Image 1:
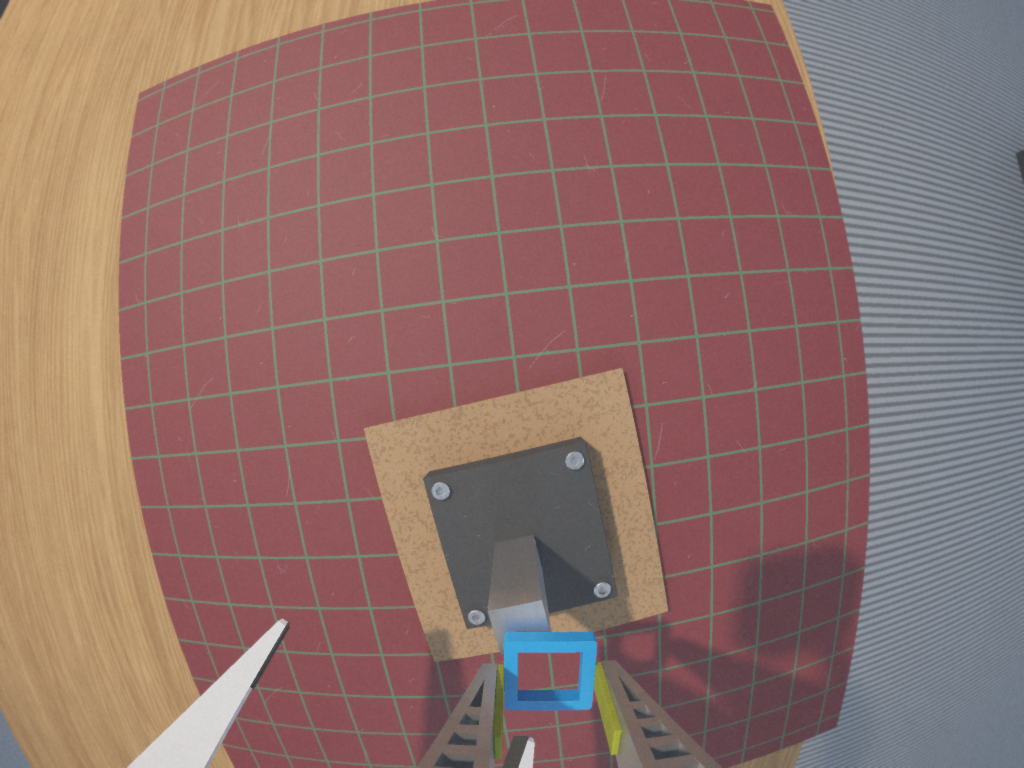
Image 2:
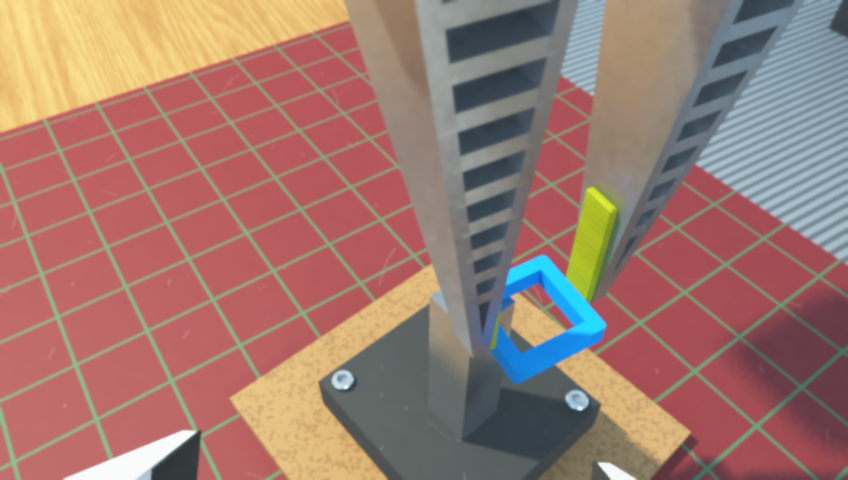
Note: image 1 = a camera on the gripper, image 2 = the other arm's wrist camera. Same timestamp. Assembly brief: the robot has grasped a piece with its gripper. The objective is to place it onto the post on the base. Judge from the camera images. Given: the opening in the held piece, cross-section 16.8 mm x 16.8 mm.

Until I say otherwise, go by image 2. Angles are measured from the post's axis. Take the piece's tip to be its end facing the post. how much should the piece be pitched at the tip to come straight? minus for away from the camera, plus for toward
+2°
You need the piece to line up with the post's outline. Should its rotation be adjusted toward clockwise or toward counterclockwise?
It should be adjusted toward counterclockwise.
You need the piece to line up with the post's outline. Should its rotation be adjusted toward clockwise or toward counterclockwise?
It should be adjusted toward counterclockwise.
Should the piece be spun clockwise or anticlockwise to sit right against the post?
anticlockwise
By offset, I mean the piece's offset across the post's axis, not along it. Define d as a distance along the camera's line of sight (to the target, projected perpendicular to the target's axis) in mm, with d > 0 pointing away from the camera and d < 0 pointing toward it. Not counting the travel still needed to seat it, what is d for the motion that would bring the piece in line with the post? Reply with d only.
4.8
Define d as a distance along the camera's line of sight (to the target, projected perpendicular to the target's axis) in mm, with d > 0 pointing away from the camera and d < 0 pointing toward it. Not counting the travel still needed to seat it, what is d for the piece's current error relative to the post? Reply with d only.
-4.8
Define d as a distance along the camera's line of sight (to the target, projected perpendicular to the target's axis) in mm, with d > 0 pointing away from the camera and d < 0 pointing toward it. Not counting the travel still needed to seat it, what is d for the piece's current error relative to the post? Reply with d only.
-4.8
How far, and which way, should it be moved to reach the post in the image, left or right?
13.8 mm left
